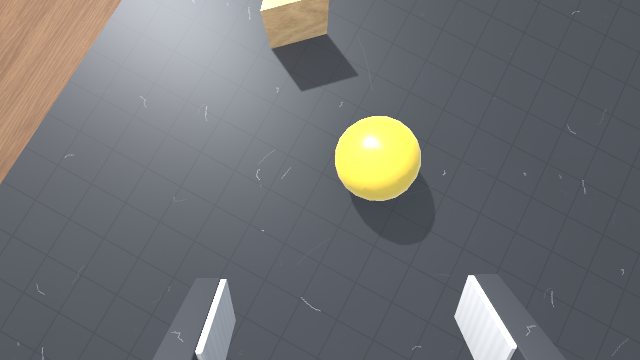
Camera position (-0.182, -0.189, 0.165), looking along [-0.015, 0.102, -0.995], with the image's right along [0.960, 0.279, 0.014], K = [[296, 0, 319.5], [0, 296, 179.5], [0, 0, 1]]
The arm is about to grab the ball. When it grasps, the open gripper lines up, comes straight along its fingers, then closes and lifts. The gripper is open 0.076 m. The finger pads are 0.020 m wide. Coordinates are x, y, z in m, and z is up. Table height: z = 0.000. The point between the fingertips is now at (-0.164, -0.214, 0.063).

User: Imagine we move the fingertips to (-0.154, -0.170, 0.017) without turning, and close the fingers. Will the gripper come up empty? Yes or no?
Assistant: No

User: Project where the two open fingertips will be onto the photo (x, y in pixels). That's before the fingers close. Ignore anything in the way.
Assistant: (305, 191) and (456, 189)

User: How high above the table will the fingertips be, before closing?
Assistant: 0.017 m
